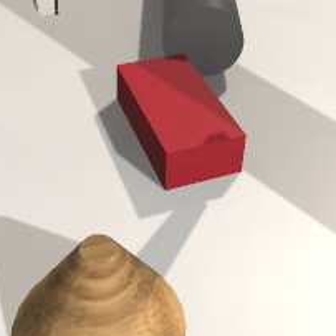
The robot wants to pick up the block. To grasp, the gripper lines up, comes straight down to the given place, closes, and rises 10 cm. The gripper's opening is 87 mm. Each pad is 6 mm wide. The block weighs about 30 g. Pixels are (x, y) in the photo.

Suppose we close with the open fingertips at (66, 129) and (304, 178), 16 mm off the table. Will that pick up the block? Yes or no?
No
